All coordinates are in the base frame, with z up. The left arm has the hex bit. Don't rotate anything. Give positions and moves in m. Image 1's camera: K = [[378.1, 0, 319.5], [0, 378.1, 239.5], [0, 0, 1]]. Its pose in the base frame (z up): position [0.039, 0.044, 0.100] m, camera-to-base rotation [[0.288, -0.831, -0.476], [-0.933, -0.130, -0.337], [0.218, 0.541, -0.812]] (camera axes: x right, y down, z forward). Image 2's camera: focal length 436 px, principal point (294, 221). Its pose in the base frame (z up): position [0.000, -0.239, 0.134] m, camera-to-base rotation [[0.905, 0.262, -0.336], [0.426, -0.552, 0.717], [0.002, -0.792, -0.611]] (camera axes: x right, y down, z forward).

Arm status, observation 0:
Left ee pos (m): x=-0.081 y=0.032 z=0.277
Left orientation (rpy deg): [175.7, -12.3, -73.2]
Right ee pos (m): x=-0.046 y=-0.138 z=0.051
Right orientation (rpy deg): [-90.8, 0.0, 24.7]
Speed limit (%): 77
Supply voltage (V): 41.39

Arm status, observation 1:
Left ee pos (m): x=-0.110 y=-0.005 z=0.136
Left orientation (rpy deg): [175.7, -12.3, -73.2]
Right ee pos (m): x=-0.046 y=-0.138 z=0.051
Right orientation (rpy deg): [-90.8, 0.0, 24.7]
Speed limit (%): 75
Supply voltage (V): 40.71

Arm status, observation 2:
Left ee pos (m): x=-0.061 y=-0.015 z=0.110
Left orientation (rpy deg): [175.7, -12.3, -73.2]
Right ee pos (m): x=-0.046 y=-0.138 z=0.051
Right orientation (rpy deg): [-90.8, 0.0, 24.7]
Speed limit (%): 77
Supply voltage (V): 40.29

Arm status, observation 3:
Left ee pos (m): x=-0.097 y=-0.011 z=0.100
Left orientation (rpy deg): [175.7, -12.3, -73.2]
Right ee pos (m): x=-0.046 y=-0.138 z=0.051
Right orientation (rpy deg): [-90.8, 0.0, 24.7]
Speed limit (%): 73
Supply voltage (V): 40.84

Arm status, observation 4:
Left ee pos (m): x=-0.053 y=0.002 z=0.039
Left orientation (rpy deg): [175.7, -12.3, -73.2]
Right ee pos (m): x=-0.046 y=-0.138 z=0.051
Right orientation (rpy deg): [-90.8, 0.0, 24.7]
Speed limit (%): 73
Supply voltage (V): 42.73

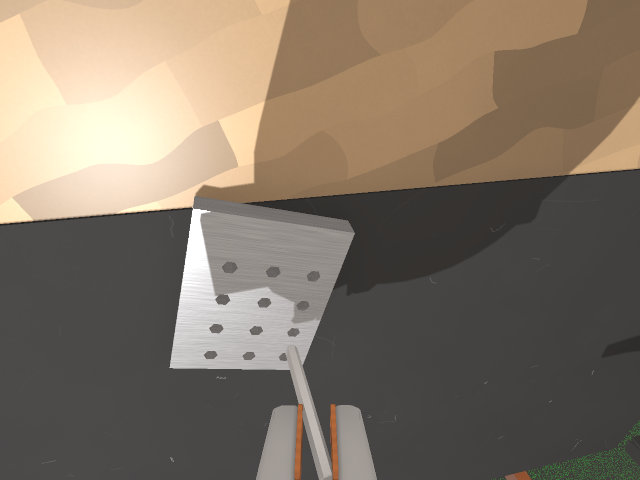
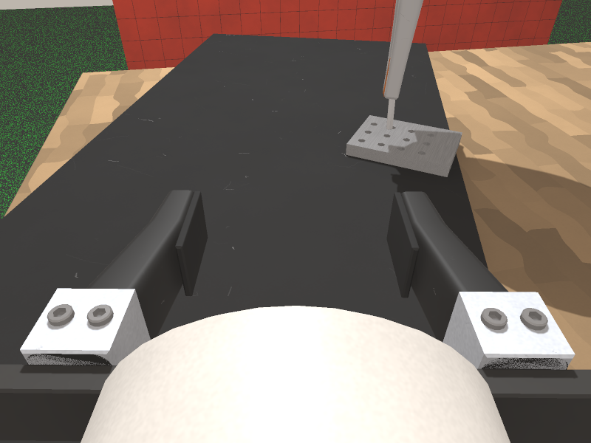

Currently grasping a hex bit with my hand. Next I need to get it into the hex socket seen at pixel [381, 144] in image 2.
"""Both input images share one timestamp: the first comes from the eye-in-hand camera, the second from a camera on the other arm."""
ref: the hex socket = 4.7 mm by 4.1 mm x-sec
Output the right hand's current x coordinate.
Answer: -0.046
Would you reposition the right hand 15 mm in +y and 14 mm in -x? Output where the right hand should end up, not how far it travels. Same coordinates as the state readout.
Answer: x=-0.060 y=-0.123 z=0.051
